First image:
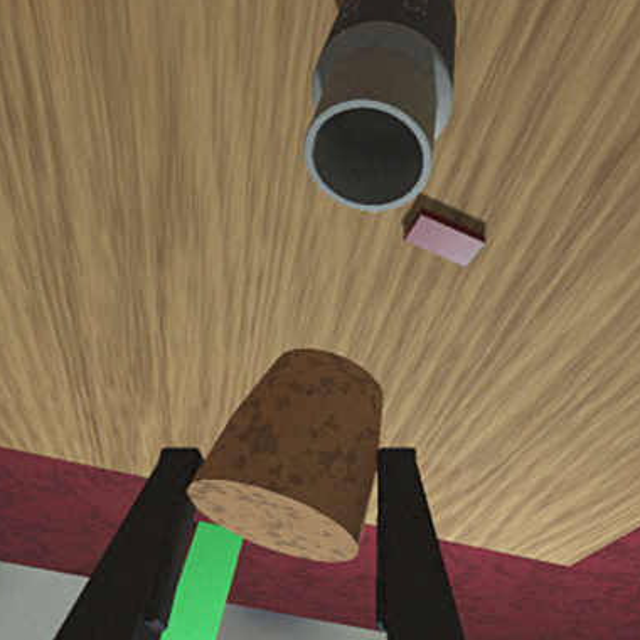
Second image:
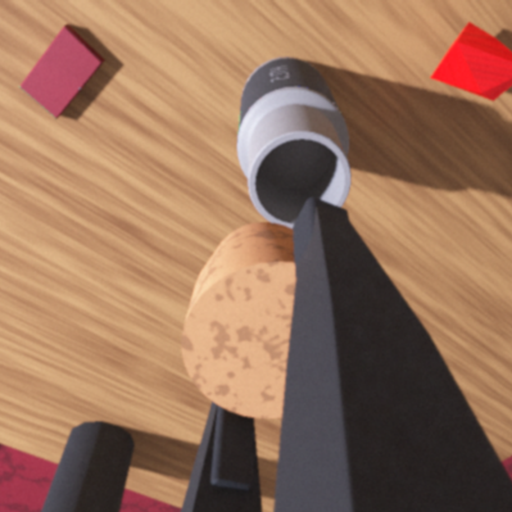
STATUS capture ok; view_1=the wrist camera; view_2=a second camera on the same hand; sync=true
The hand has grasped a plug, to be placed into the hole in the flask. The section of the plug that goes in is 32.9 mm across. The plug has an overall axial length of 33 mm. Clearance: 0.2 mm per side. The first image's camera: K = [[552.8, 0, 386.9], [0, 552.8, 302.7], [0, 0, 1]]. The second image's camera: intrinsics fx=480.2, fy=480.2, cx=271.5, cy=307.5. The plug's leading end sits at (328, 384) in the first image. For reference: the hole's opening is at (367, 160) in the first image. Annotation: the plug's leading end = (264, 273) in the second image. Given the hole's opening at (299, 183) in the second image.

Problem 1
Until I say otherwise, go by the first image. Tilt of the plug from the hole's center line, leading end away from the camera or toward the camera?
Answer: toward
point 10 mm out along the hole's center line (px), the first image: (362, 179)
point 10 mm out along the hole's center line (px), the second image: (302, 195)
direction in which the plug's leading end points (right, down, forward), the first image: [0.26, -0.72, 0.64]
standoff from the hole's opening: 68.7 mm
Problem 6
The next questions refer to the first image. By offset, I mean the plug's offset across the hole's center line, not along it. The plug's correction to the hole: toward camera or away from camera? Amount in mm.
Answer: Toward camera, 15.5 mm.
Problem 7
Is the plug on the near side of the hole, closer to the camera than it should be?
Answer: No
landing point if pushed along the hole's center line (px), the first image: (366, 203)
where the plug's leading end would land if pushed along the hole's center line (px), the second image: (261, 166)
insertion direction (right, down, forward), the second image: [-0.03, -0.62, 0.79]
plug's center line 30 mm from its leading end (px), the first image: (278, 509)
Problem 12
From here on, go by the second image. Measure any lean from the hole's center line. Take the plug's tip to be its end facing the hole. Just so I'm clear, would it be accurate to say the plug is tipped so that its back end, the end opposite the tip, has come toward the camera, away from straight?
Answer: Yes
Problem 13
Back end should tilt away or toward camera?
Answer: away
